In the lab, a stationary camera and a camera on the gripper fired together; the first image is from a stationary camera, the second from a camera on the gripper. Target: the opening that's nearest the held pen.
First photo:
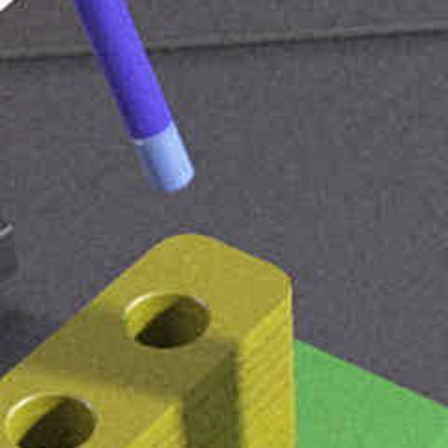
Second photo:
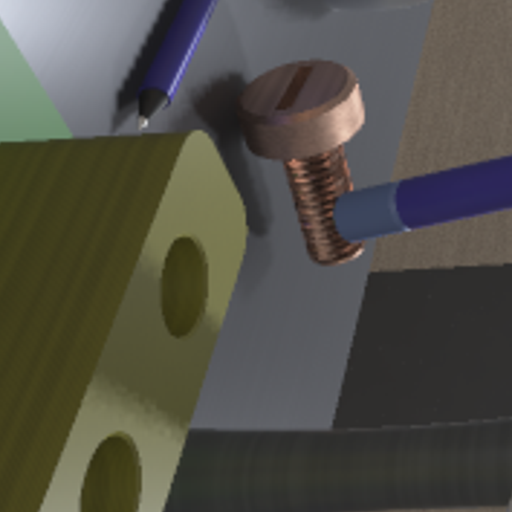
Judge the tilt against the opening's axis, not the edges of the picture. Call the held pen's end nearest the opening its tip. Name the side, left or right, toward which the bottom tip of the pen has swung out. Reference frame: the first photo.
right

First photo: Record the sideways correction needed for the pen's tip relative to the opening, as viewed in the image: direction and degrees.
Left, 16°

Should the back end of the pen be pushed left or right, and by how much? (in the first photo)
Right, 16°

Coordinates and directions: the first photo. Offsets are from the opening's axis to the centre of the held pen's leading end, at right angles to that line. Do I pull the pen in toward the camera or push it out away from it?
Pull it in toward the camera, 8 mm.

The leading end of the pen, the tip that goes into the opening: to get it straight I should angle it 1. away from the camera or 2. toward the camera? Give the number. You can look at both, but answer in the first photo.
1

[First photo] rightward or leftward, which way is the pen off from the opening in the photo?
rightward

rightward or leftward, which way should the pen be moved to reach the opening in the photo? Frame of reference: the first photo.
leftward

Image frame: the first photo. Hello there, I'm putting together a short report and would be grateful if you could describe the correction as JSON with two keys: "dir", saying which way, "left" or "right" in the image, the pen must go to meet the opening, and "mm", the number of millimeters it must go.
{"dir": "left", "mm": 3}
